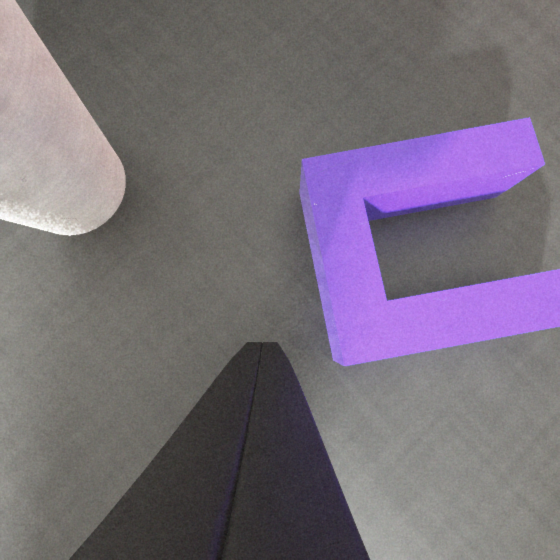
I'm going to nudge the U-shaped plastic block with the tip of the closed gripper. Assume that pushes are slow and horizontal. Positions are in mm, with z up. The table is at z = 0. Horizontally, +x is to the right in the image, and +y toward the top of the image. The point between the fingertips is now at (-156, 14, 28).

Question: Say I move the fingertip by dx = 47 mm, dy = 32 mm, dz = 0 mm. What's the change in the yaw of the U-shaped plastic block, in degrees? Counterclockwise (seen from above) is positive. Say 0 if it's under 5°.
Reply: 0

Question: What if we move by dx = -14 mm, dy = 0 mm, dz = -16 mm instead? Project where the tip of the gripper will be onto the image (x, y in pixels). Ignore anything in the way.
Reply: (232, 347)
